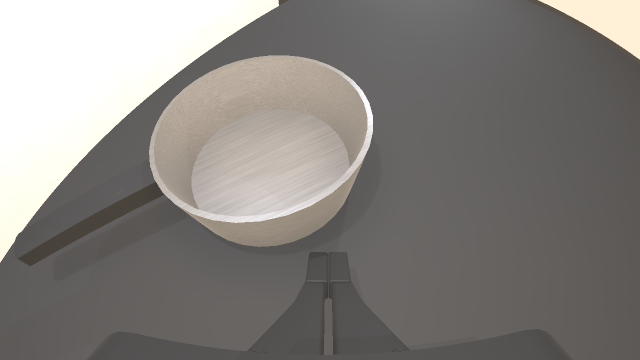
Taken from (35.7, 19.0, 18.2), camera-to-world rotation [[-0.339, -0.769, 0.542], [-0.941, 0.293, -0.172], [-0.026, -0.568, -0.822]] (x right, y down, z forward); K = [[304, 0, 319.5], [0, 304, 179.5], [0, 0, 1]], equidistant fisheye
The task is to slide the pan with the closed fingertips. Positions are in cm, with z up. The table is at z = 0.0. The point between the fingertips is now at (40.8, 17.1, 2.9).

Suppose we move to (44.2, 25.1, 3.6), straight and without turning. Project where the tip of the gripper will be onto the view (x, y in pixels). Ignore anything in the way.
(174, 243)

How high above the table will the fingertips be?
3.6 cm

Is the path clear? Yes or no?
Yes

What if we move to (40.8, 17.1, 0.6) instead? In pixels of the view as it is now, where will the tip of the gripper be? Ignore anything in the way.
(328, 272)

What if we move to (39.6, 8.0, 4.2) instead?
(484, 210)

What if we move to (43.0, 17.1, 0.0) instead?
(316, 245)

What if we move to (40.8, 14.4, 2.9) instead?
(375, 242)
